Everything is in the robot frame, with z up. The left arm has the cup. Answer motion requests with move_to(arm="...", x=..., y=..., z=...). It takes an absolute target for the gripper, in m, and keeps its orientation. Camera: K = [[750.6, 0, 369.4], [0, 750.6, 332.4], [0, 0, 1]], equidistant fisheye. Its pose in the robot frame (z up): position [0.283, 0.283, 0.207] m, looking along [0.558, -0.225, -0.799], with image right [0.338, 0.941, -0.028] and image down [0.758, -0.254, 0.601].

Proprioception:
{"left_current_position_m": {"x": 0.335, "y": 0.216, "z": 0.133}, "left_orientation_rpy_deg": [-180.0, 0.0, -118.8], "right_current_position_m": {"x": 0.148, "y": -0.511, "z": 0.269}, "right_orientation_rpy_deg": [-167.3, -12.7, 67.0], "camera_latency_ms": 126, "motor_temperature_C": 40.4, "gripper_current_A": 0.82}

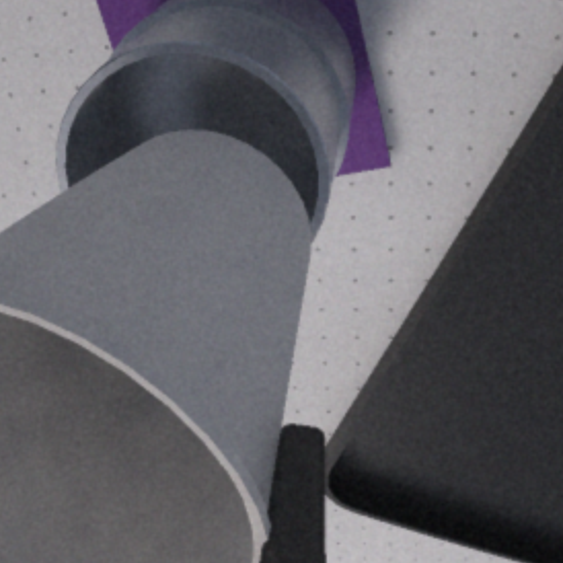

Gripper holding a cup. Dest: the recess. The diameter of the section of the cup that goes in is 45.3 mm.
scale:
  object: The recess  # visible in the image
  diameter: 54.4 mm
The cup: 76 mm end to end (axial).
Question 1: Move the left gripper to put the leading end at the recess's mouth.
move_to(arm="left", x=0.324, y=0.216, z=0.129)
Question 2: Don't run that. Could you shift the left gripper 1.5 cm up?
move_to(arm="left", x=0.335, y=0.216, z=0.148)
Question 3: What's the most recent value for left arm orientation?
[-180.0, 0.0, -118.8]
